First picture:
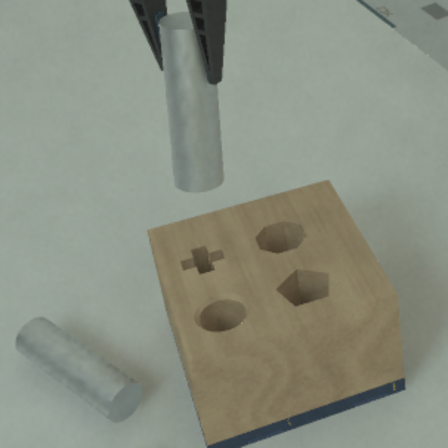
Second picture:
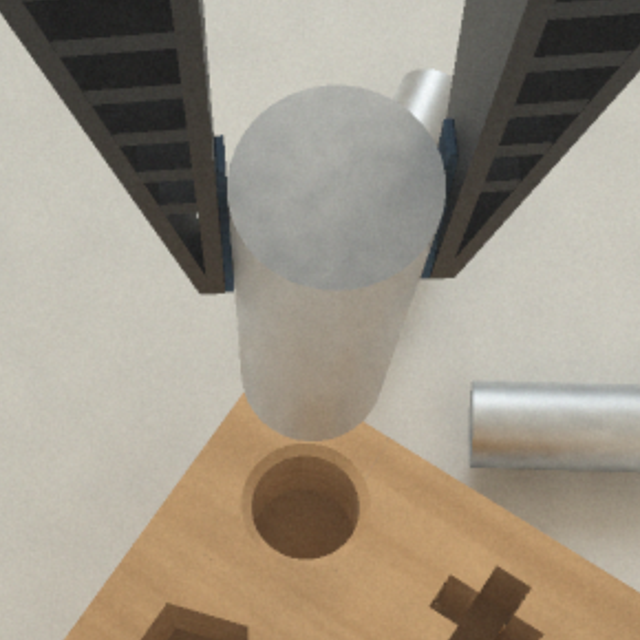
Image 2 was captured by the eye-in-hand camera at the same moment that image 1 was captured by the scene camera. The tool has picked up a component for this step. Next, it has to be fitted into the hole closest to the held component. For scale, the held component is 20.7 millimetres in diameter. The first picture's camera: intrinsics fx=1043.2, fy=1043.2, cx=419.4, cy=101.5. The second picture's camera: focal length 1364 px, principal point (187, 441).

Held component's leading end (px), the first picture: (199, 180)
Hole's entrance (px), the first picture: (222, 312)
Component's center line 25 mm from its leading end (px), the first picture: (194, 127)
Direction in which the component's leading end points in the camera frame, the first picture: [-0.02, 0.91, 0.42]
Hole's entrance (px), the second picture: (305, 504)
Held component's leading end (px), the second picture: (311, 372)
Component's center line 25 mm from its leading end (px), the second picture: (318, 324)
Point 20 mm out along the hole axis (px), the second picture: (307, 473)
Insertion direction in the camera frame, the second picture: [0.06, 0.33, 0.94]
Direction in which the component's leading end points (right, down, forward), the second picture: [0.06, 0.20, 0.98]
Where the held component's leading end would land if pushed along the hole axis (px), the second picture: (302, 510)
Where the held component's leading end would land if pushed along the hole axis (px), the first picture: (225, 310)
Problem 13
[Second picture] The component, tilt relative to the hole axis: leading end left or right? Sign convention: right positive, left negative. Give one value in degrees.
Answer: -1
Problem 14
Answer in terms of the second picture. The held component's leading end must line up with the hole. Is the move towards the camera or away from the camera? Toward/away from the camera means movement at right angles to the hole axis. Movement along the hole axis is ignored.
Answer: Away
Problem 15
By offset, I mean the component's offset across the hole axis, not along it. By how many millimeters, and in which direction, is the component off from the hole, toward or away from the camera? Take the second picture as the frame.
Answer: 1.4 mm toward the camera
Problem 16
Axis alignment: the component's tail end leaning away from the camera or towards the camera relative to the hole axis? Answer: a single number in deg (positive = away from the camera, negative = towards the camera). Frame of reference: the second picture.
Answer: -8
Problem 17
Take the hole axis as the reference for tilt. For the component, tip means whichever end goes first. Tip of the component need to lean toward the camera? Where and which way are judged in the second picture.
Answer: Yes
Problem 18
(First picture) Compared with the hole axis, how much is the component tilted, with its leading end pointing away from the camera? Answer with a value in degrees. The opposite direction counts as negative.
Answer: -5
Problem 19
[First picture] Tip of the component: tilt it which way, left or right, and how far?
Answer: 6° to the right
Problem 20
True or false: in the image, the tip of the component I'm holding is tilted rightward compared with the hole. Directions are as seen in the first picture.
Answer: False
